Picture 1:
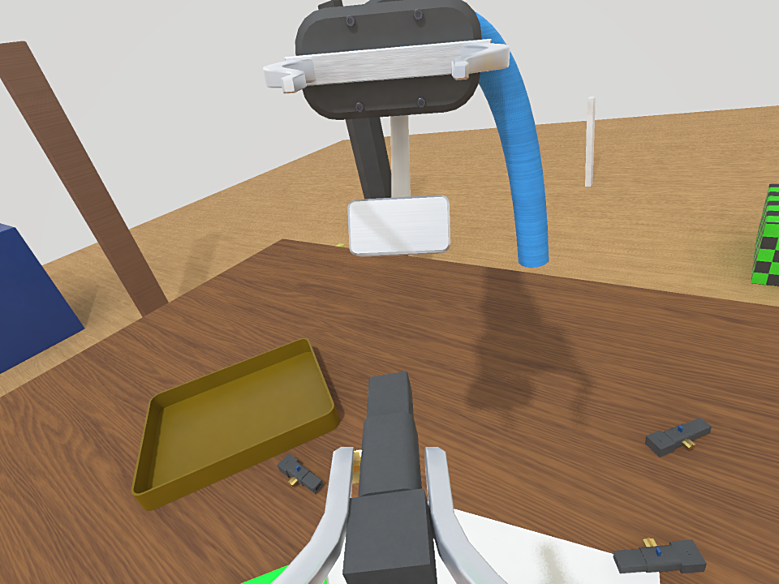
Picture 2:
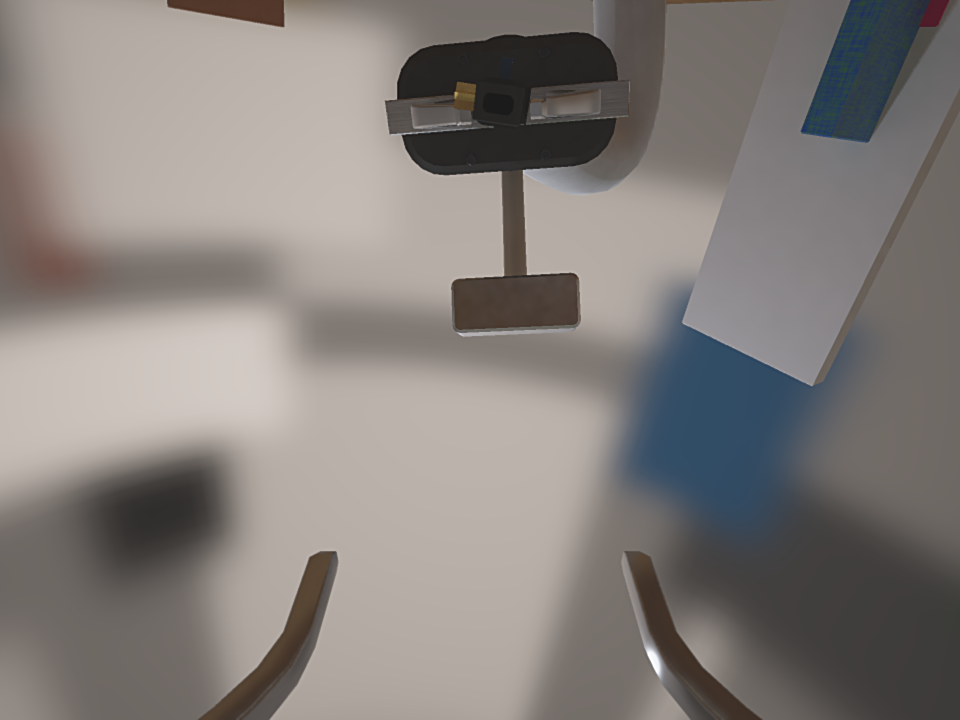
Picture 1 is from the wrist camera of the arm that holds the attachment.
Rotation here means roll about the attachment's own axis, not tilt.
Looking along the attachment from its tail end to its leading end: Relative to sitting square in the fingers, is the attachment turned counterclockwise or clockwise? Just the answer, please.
counterclockwise
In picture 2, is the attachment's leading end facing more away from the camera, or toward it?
toward
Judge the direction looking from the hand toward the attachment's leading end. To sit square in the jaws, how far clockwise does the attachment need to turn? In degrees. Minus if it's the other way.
+11.7
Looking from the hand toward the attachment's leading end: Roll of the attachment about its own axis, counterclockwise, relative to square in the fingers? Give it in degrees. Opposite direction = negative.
+11.7
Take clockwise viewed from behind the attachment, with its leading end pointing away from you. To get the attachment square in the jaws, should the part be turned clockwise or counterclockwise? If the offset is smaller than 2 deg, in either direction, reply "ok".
clockwise
